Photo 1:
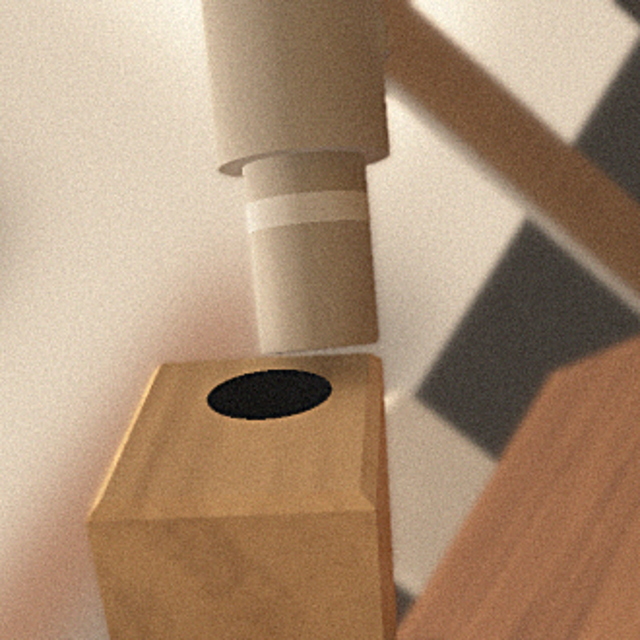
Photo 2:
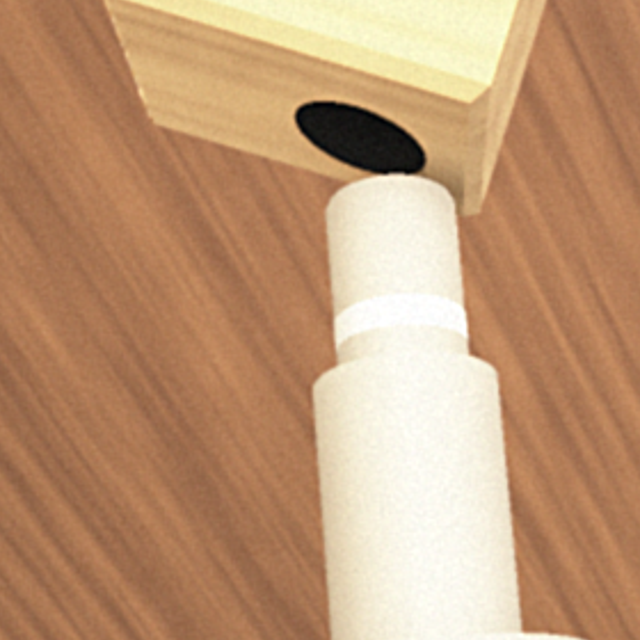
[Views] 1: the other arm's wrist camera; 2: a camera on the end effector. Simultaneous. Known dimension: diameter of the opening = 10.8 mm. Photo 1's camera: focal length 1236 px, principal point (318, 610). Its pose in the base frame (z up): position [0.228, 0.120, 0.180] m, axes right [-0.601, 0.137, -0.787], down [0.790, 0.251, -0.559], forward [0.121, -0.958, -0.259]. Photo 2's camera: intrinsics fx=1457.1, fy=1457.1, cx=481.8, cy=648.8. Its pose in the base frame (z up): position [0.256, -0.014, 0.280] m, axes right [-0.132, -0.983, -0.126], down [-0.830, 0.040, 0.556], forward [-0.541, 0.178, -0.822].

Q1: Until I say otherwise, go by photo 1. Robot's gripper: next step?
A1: Swing the held part's rear end 22° toward the viewer, pivoting on its tip. Move the held part 5 mm to the left and 3 mm toward the viewer. Then push it straight in.
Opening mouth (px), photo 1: (269, 393)
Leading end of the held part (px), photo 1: (320, 349)
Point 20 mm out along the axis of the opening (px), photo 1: (243, 148)
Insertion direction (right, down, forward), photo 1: [0.08, 0.84, 0.54]
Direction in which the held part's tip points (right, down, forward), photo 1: [0.09, 0.98, 0.19]
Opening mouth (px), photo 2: (360, 139)
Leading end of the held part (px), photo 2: (389, 205)
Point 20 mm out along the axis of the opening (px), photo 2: (282, 378)
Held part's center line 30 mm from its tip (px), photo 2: (421, 568)
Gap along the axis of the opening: 3 mm
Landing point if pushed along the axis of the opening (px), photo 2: (399, 176)
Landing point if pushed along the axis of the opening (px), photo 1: (322, 377)
